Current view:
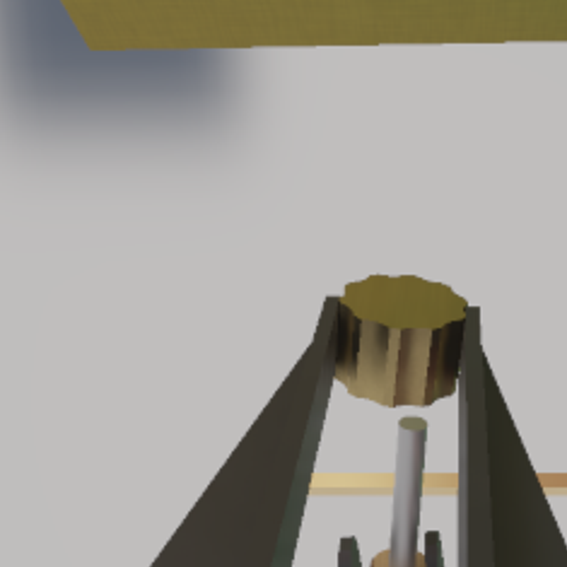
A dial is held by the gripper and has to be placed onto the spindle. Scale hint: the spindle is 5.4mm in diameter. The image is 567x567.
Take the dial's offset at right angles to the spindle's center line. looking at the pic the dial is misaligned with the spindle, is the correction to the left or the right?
to the right
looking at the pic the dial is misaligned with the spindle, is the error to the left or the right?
to the left
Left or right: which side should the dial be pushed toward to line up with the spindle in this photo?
right
